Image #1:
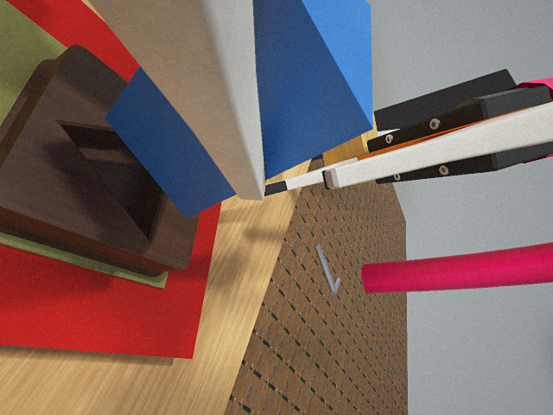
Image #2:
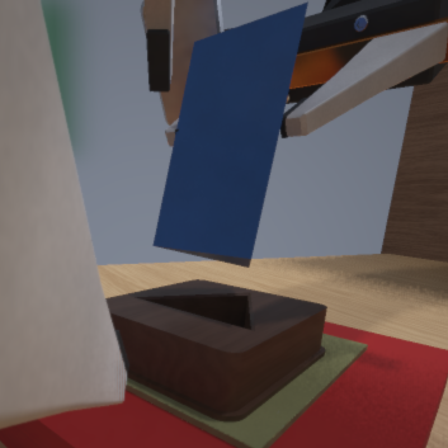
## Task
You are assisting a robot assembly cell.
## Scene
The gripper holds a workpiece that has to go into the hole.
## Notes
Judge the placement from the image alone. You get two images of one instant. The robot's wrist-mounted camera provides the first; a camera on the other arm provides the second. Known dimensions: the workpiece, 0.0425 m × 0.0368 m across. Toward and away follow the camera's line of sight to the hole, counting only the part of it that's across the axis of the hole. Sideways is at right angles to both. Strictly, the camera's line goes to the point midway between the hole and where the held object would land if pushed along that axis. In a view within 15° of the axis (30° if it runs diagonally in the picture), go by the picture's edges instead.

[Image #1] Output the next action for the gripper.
Tilt the workpiece's tail end 10.5 deg down in the image and 10.0 deg away from the camera, pivoting on its leading end. Twist it 2.6 deg counterclockwise, as seen from its tail end. Move the workpiece 2 mm towards the camera. Then push it straight in.

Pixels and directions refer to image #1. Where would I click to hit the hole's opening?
(136, 167)

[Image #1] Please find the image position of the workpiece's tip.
(172, 155)

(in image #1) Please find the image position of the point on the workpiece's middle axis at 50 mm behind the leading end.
(258, 84)

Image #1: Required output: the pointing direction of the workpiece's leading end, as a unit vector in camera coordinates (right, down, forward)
[-0.69, 0.26, 0.68]

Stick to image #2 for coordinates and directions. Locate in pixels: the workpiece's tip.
(216, 257)

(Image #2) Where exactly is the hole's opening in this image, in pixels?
(211, 304)

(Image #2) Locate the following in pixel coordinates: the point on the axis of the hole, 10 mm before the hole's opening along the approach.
(213, 279)

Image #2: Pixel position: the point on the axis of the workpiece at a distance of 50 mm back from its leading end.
(245, 120)

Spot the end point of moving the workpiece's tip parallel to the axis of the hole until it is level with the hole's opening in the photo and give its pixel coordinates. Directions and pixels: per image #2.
(212, 306)

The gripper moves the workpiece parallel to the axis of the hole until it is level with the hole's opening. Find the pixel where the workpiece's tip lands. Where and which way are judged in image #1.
(141, 166)

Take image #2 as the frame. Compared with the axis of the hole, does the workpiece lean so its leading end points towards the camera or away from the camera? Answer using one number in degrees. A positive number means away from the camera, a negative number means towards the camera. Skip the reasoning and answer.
-12.5

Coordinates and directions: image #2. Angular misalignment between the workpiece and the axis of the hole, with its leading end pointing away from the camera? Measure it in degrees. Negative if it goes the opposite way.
-12.5
